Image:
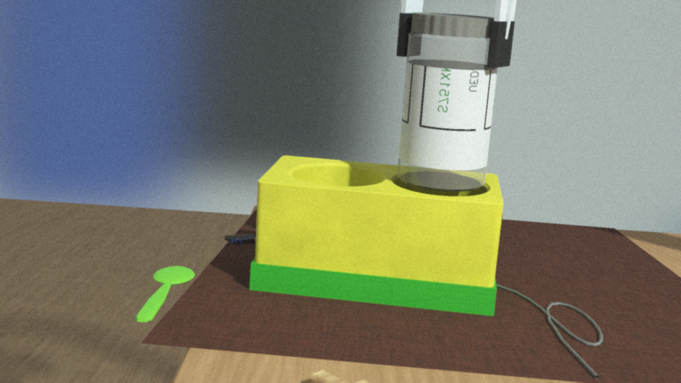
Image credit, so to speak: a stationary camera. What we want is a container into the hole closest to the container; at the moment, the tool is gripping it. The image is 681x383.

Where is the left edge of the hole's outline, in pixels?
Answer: [394, 178]
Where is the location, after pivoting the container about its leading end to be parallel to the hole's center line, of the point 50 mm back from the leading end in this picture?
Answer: [447, 109]
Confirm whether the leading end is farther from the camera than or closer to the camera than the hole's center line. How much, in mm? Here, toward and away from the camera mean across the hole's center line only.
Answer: Hard to tell from this view: somewhere between 6.0 mm closer and 6.0 mm farther. A closer look or another angle would help.
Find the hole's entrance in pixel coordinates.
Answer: [440, 183]
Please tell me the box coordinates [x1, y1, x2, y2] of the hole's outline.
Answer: [394, 171, 487, 195]
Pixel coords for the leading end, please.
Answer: [440, 181]
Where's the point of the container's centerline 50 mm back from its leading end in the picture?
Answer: [447, 109]
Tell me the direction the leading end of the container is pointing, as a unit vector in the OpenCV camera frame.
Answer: [-0.06, 0.97, 0.25]
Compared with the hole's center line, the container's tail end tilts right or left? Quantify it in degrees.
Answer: 0°
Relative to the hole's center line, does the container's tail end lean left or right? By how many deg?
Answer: 0°
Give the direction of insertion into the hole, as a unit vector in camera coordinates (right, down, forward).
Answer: [-0.06, 0.96, 0.26]
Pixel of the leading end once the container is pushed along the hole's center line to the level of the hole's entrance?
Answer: [440, 183]
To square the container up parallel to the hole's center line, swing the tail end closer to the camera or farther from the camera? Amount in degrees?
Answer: 0°
